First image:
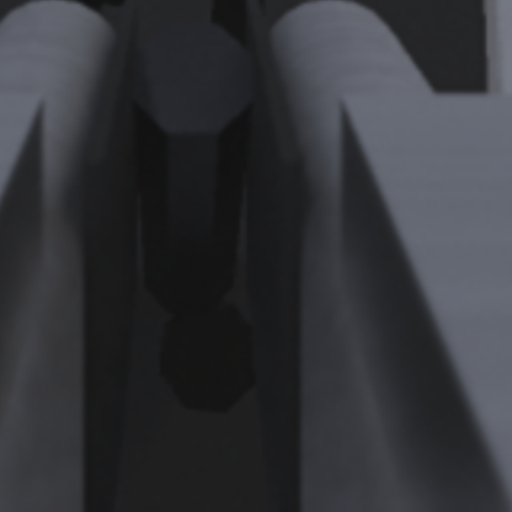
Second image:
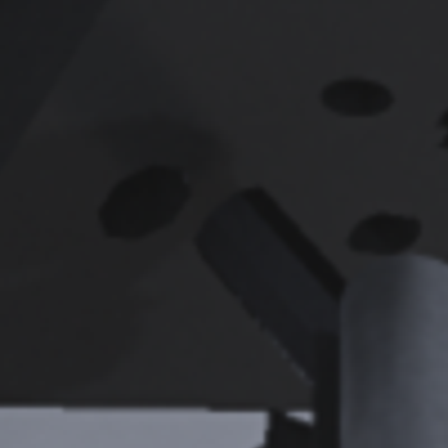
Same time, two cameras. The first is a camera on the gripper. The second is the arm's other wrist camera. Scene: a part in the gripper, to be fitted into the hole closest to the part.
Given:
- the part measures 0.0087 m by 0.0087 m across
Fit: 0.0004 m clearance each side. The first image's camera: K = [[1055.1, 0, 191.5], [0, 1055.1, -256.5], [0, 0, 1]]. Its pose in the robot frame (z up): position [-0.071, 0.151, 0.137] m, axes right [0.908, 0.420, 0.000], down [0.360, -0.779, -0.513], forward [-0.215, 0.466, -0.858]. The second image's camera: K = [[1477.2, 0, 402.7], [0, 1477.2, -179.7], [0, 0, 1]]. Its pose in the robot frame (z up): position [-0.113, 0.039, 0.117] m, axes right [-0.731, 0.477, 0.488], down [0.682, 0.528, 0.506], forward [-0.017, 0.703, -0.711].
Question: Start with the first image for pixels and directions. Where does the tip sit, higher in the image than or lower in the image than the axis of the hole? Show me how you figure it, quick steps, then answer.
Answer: Tip at (188, 267), hole at (209, 354)
Gap along the axis ≈ 4.6 mm
Pushed straight in, it lands at (188, 271)
Its miss has a component of 82.9 px up in the image
Scale that way ≈ 11.25 px/mm
Offset = 82.9 / 11.25 = 7.4 mm
Answer: higher

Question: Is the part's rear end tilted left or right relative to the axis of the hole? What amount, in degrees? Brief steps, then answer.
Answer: Tip at (188, 267)
30 mm back along its center line: (191, 127)
If it were straight, that would be at (187, 232)
The difference has a component of 3.8 px right
At about 13.02 px/mm, that's 3.8 / 13.02 = 0.3 mm
Its rear end leans asin(0.3 / 30) = 1° that way, so its tip points left
Answer: right, 1 degree

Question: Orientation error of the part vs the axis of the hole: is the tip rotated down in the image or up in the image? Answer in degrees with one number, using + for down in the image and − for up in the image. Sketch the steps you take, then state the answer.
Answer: Tip at (188, 267)
30 mm back along its center line: (191, 127)
If it were straight, that would be at (187, 232)
The difference has a component of 106.7 px up in the image
At about 13.92 px/mm, that's 106.7 / 13.92 = 7.7 mm
Its rear end leans asin(7.7 / 30) = 15° that way, so its tip points down in the image
Answer: 15
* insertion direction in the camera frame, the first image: [0.00, 0.51, 0.86]
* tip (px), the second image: (230, 220)
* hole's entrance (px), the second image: (145, 202)
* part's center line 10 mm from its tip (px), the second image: (290, 289)
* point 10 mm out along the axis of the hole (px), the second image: (182, 274)
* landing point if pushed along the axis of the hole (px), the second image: (213, 190)
